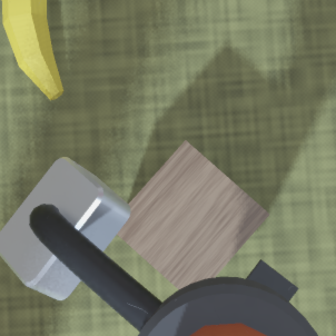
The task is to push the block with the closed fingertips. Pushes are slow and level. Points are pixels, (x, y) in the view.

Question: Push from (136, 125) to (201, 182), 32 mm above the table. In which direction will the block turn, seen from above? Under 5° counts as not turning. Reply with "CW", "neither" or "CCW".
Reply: CW
